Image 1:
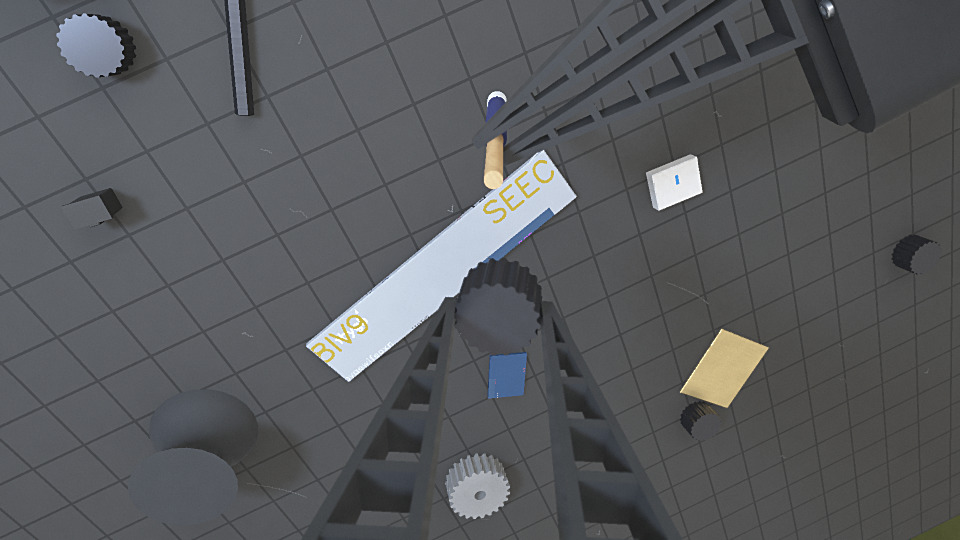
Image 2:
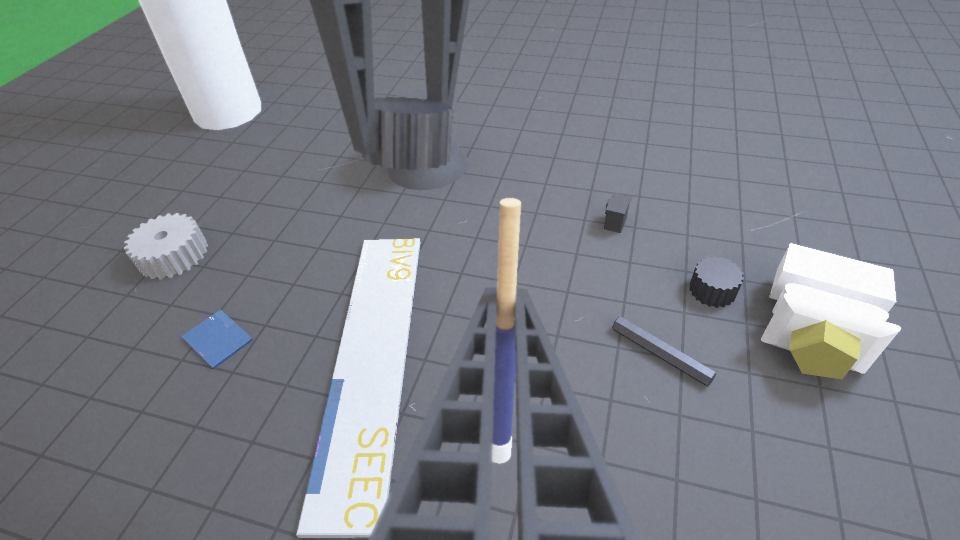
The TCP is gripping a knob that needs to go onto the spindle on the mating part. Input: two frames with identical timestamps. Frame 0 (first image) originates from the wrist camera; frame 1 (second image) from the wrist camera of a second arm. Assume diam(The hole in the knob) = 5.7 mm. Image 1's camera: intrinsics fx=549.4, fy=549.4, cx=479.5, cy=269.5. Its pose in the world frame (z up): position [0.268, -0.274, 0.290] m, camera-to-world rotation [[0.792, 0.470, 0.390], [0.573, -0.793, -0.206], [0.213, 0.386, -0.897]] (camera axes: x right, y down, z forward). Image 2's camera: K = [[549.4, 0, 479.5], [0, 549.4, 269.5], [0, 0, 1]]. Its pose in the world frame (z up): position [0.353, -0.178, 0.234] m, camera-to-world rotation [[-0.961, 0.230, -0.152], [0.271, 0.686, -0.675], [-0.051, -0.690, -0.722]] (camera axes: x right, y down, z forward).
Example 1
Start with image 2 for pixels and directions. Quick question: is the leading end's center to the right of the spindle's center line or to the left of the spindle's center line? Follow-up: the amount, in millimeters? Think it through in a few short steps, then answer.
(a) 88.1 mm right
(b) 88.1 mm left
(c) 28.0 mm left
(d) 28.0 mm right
Leading end at [406, 157], spindle at [510, 202]
Gap along the axis ≈ 5.0 mm
Pushed straight on, it lands at [407, 174]
Its miss has a component of 102.6 px to the left
Scale that way ≈ 3.66 px/mm
Offset = 102.6 / 3.66 = 28.0 mm
Final answer: c
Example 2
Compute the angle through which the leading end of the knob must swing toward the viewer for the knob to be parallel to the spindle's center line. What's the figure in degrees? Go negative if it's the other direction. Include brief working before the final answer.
If it were straight, the knob would be seen about 71° from end-on
It's seen about 75° from end-on
Its back end leans 75 - 71 = 4° away from the viewer, so its leading end points toward the viewer
Final answer: -4
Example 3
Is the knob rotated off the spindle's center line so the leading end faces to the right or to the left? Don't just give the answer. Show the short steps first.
Leading end at [406, 157]
10 mm back along its center line: [407, 122]
If it were straight, that would be at [404, 122]
The difference has a component of 2.3 px to the right
At about 3.65 px/mm, that's 2.3 / 3.65 = 0.6 mm
Its back end leans asin(0.6 / 10) = 3° that way, so its leading end points to the left
Final answer: left
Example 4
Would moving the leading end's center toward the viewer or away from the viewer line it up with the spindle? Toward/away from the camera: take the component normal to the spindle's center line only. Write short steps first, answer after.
Image 2: leading end at [406, 157], spindle at [510, 202]
Image 1: leading end at [501, 293], spindle at [493, 180]
Let g be the gap along the axis, d the offset away from image 2's camera, and s the offset to the right in image 2
s ≈ -28.1 mm
In image 2 it looks 11.4 mm out along the axis: 0.92 g + 0.4 d + 0.04 s = 11.4
In image 1 it looks 4.0 mm across the axis (right is positive): -0.74 d - 0.67 s = 4.0
Solving: g = 4.9 mm, d = 20.0 mm
Final answer: toward
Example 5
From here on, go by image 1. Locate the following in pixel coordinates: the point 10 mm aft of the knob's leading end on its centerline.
[497, 311]
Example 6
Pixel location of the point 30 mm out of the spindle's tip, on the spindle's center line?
[491, 225]
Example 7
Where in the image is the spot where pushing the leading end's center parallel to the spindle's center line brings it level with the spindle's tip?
[501, 284]
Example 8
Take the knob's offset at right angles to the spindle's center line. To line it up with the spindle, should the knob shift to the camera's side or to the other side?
the camera's side
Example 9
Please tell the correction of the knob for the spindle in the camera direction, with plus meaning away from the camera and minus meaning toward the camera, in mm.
-34.3 mm
